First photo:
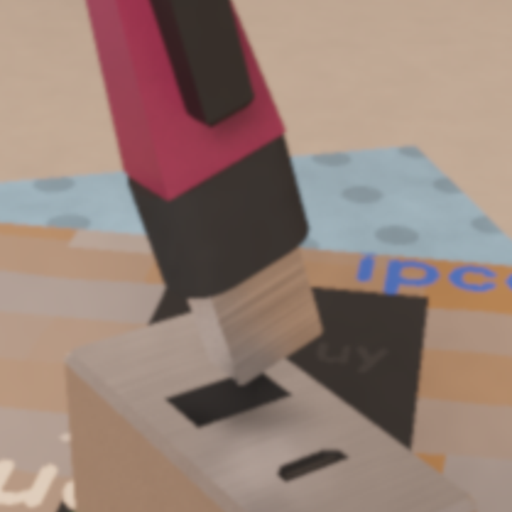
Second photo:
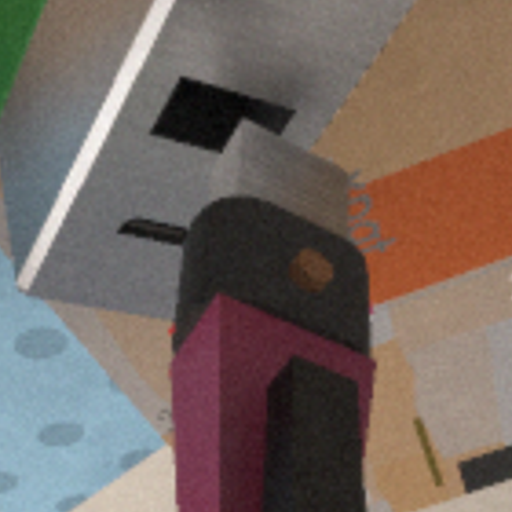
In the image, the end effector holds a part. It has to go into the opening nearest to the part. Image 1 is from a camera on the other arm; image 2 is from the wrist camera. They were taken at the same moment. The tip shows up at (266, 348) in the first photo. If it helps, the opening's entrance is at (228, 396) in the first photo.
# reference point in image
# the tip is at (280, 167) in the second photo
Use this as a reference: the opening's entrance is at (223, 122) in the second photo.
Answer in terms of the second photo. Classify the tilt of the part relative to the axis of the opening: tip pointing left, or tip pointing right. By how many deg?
12° right
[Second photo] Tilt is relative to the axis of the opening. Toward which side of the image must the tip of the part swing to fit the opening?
Left
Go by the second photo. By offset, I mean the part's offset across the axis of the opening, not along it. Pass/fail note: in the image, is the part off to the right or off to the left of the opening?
Off to the right
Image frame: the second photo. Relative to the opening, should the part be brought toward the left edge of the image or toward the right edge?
It should be brought toward the left edge.
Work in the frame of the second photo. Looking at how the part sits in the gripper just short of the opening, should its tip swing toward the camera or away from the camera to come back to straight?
Its tip should swing 13° toward the camera.
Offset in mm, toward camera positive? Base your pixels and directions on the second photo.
-5.8 mm
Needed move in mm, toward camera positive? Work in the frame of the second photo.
5.8 mm
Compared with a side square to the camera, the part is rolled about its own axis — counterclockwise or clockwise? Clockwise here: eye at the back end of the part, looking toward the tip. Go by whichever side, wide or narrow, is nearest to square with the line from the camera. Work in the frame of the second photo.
clockwise
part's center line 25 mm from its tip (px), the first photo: (234, 247)
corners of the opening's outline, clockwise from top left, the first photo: (164, 398), (257, 367), (293, 395), (198, 428)
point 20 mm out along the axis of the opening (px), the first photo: (229, 307)
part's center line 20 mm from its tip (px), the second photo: (277, 244)
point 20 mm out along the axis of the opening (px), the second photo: (248, 211)
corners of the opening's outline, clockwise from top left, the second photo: (181, 75), (296, 110), (260, 164), (148, 134)
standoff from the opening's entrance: 7.9 mm
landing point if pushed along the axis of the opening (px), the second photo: (270, 134)
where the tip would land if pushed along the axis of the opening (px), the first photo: (266, 383)
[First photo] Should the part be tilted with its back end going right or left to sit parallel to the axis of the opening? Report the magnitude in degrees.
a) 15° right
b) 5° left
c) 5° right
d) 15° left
a
